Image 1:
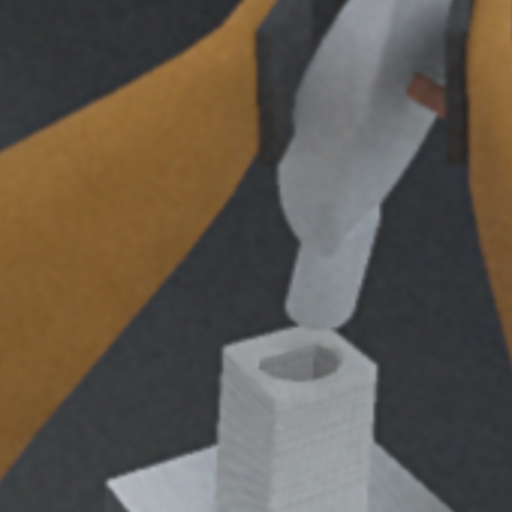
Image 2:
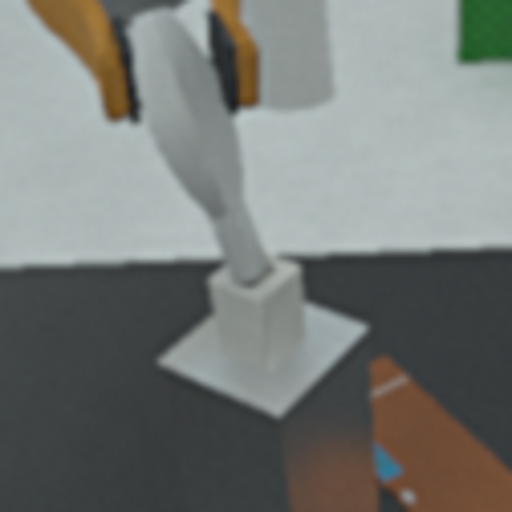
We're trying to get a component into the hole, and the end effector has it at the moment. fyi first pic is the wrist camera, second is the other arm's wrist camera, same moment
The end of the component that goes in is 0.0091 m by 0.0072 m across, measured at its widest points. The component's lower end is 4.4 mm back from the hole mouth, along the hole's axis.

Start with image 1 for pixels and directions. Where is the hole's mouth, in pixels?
(299, 358)
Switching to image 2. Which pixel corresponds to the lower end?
(253, 273)
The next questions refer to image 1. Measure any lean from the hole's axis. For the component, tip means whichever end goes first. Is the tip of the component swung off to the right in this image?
No.
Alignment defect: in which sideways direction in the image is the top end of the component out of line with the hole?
Right
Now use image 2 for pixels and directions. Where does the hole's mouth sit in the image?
(254, 273)
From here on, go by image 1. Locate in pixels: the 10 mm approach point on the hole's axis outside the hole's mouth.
(305, 281)
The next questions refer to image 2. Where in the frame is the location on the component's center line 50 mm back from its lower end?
(159, 36)
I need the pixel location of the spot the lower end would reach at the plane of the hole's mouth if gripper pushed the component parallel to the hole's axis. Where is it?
(256, 290)
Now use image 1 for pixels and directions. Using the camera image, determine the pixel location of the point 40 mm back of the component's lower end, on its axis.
(381, 65)
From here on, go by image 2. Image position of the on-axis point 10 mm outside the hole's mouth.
(249, 234)
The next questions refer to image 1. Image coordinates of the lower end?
(318, 302)
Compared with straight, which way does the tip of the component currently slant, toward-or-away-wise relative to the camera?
Away from the camera
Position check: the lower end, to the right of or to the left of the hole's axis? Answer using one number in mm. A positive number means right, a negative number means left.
2
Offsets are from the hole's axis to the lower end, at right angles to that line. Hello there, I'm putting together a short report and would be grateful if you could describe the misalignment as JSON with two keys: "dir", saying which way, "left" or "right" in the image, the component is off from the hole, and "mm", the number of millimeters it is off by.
{"dir": "right", "mm": 2}
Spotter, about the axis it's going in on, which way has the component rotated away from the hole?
Counterclockwise
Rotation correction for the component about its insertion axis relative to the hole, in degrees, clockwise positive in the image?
+27
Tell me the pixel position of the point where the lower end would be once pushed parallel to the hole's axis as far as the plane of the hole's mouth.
(316, 334)
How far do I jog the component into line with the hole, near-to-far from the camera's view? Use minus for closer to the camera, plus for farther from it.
-6 mm
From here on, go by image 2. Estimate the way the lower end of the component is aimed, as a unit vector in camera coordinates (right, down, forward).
[0.32, 0.90, 0.31]
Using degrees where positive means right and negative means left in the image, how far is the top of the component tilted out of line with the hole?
-13°
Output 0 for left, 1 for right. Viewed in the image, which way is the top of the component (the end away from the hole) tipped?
0
